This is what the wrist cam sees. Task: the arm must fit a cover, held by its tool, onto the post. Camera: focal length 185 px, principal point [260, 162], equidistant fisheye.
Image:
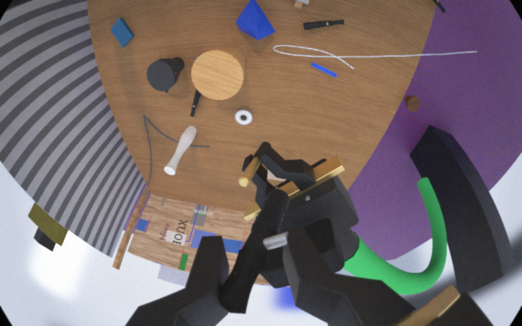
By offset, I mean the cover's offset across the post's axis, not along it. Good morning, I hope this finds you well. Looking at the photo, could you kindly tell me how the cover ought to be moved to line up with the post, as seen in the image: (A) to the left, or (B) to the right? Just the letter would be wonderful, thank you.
A
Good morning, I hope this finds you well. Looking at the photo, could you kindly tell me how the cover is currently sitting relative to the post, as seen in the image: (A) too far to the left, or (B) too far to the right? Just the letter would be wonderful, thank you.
B
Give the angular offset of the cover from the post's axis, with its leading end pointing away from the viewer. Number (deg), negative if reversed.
1
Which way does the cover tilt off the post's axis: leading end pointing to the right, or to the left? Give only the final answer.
right
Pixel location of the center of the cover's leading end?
[278, 198]
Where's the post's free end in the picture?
[243, 182]
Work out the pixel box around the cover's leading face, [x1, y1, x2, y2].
[267, 188, 289, 208]
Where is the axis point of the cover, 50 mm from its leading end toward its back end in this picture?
[247, 268]
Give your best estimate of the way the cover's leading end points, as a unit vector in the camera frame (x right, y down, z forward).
[0.29, -0.32, 0.90]
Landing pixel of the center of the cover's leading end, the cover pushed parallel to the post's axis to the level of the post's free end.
[281, 188]
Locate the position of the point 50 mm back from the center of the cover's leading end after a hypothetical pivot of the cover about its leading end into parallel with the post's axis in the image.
[258, 274]
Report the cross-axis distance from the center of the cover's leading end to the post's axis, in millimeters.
24.1 mm
